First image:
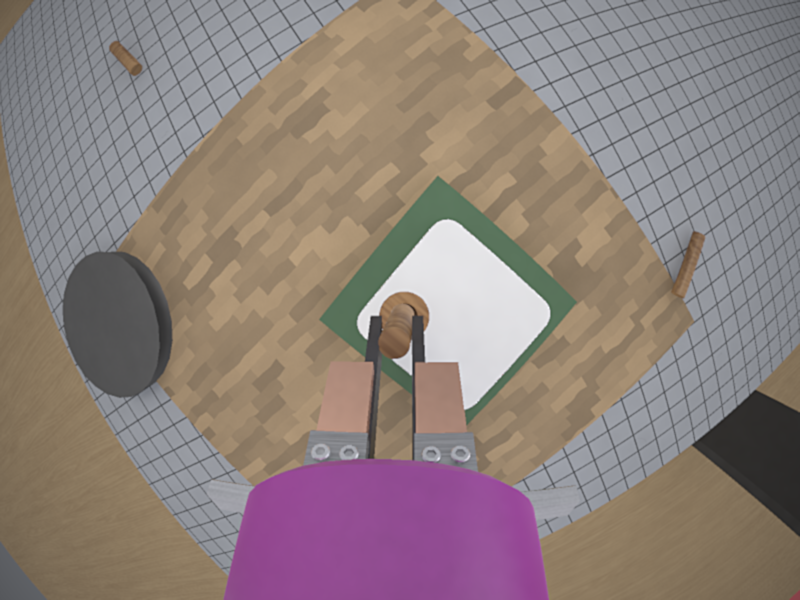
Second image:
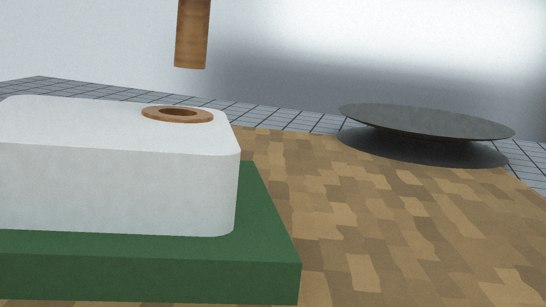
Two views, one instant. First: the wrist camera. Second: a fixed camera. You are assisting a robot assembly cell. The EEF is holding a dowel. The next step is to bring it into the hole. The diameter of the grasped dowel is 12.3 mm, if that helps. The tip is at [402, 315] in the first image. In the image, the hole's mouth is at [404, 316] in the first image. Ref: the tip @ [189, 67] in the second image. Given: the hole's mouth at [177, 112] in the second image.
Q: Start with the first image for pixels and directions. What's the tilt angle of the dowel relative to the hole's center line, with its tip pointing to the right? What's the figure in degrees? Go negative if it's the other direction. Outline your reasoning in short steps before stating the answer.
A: Tip at [402, 315]
50 mm back along its center line: [394, 342]
If it were straight, that would be at [398, 339]
The difference has a component of 3.2 px to the left
At about 2.59 px/mm, that's 3.2 / 2.59 = 1.2 mm
Its rear end leans asin(1.2 / 50) = 1° that way, so its tip points to the right
Final answer: 1
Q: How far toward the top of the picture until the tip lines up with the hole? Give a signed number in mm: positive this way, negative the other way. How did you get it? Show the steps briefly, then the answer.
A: Tip at [402, 315], hole at [404, 316]
Gap along the axis ≈ 18.4 mm
Pushed straight in, it lands at [403, 309]
Its miss has a component of 7.6 px toward the top of the picture
Scale that way ≈ 1.75 px/mm
Offset = 7.6 / 1.75 = 4.3 mm
Final answer: -4.3
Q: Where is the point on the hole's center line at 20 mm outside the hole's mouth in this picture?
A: [403, 324]
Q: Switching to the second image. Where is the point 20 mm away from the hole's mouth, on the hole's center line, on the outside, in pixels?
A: [181, 61]
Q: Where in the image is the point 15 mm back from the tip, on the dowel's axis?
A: [192, 28]
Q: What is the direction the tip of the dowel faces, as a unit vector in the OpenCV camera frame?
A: [-0.10, 0.97, 0.20]
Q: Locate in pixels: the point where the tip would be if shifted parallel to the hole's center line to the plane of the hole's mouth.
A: [186, 114]
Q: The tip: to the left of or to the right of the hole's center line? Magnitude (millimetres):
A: right, 3.3 mm
